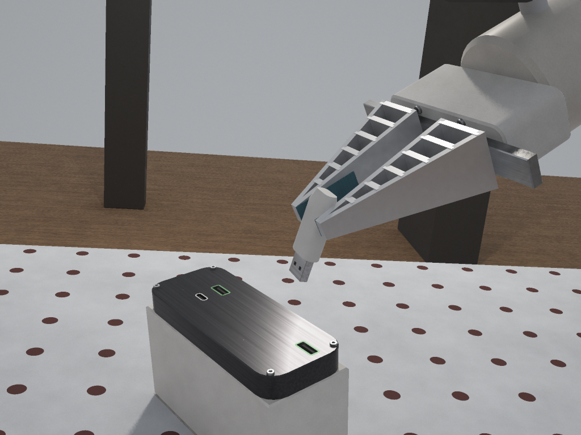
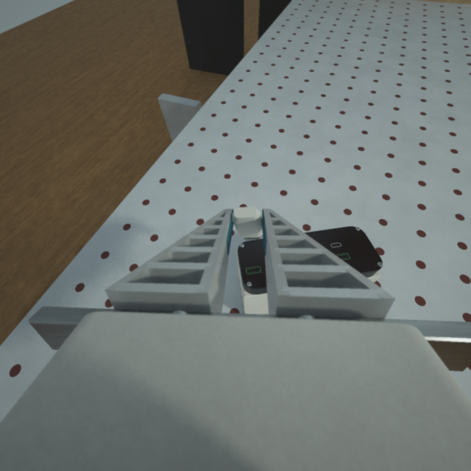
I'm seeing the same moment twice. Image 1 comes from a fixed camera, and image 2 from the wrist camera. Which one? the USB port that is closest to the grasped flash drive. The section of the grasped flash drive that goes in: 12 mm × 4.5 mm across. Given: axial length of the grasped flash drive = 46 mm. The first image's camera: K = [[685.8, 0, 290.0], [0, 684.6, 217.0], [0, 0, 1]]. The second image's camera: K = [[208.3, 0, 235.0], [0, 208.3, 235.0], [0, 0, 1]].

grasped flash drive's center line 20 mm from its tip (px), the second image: (249, 228)
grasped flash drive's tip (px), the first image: (297, 276)
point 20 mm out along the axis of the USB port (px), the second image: (253, 259)
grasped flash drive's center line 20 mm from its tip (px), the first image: (310, 240)
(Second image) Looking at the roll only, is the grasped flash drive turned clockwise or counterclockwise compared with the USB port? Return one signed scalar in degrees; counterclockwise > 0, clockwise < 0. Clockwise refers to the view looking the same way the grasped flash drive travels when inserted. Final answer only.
-11
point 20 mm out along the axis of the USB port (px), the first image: (306, 314)
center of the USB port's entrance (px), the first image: (307, 348)
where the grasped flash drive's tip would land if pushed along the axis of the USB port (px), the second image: (251, 264)
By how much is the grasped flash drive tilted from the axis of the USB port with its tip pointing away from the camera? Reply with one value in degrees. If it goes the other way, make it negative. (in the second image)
18
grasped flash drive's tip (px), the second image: (252, 236)
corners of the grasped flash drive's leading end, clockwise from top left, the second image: (244, 234), (259, 233), (260, 239), (244, 239)
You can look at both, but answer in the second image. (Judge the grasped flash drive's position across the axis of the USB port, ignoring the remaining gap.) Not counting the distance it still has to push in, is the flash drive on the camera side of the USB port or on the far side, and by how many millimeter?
On the far side, 5.9 mm.
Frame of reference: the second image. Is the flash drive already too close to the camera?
No
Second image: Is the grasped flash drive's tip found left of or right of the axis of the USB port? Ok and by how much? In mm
left, 1.8 mm
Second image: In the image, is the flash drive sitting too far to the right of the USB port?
No
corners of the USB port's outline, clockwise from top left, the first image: (296, 344), (303, 341), (318, 351), (311, 354)
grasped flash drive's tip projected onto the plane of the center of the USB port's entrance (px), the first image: (298, 352)
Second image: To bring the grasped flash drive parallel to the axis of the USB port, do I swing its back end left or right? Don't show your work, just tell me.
right
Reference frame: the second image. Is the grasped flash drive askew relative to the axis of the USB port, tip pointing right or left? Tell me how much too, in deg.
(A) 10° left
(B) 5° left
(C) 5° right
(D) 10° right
C
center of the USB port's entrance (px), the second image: (253, 270)
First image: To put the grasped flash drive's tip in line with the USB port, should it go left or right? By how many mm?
right, 4.5 mm
